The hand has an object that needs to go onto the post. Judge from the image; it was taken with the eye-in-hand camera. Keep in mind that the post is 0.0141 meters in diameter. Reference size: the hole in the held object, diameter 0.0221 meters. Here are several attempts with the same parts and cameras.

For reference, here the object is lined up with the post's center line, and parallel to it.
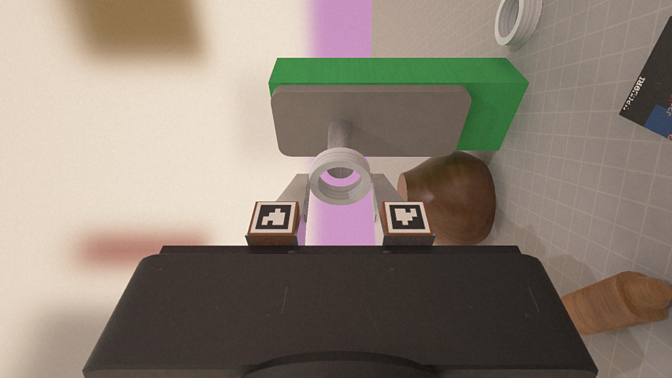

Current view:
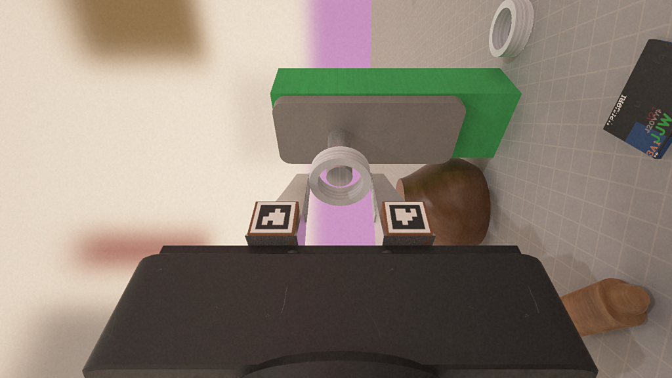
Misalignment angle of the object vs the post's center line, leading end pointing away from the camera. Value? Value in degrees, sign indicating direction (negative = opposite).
4
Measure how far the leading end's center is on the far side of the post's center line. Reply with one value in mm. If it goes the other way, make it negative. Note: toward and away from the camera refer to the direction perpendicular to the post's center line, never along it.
-7
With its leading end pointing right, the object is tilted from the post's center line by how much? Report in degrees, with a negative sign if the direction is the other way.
0
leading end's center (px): (340, 171)

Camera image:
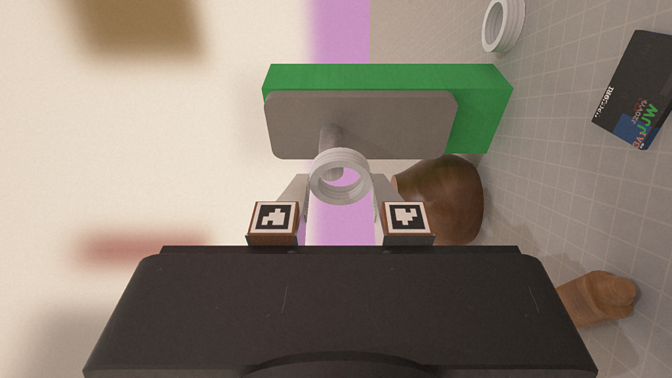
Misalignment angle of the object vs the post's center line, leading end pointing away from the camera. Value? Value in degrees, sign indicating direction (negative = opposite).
0
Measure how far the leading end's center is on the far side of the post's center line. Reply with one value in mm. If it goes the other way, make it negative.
-5
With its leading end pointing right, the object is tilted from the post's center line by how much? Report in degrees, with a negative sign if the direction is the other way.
-1
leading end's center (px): (340, 170)

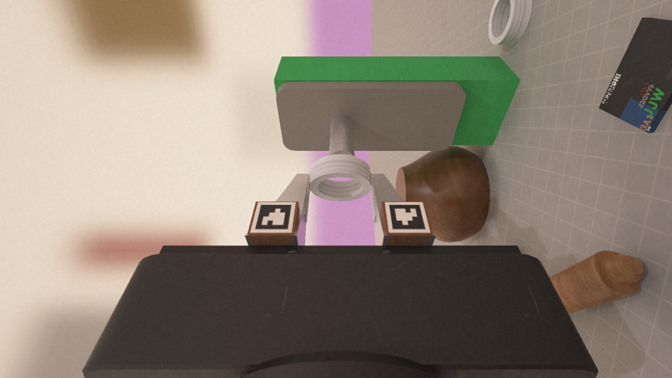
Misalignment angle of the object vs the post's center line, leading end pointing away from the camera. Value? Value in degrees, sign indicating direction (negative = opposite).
-18
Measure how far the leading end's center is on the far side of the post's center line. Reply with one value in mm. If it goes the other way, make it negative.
-4
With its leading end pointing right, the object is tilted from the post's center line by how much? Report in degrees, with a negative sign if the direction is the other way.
0
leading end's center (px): (340, 170)
